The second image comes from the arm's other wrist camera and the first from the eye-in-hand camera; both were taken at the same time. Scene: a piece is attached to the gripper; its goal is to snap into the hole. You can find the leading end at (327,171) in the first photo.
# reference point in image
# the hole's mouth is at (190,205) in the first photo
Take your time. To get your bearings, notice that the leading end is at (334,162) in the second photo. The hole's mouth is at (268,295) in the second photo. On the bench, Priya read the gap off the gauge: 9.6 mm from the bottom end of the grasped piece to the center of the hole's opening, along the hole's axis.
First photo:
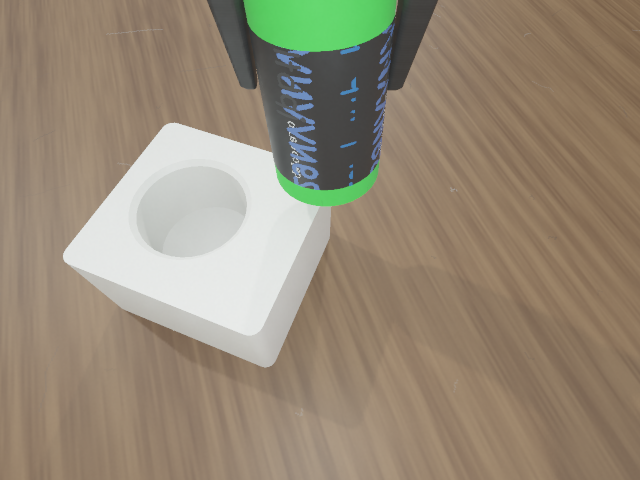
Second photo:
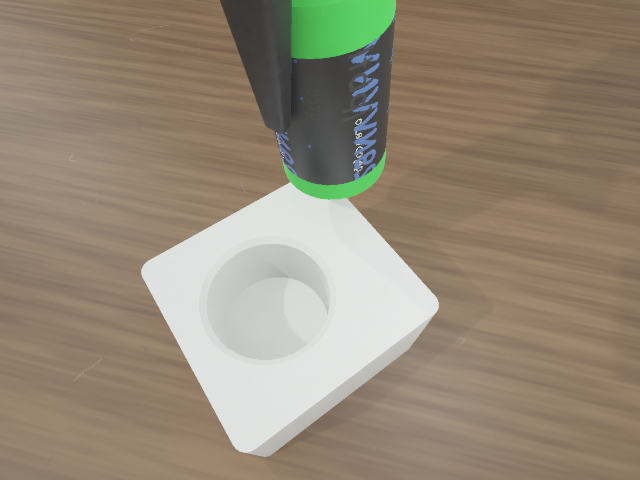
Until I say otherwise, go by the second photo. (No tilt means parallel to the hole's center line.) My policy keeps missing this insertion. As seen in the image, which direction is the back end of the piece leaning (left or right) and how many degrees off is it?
Left, 5 degrees
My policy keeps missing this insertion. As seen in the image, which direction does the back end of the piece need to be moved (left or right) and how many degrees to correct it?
Right, 5 degrees
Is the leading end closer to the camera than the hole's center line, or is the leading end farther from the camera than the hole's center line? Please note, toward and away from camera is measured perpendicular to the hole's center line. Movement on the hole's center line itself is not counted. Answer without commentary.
farther
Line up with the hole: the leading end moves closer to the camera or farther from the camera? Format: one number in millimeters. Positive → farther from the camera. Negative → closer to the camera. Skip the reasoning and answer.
-35
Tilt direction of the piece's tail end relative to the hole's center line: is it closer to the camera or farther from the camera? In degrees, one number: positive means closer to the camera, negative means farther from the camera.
-1
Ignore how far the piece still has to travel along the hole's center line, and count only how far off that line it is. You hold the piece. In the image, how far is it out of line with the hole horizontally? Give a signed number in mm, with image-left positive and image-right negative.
-21 mm
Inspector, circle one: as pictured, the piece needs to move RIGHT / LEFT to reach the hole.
Left
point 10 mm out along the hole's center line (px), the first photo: (180,185)
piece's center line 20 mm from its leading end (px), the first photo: (324,113)
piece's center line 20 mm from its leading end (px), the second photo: (329,109)
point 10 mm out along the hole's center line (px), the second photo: (263,279)
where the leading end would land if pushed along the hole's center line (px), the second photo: (333,183)
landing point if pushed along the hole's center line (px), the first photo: (326,191)
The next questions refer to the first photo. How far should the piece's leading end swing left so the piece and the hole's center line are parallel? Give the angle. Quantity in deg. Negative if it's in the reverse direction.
1
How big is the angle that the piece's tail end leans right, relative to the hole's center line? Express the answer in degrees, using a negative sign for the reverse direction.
-1
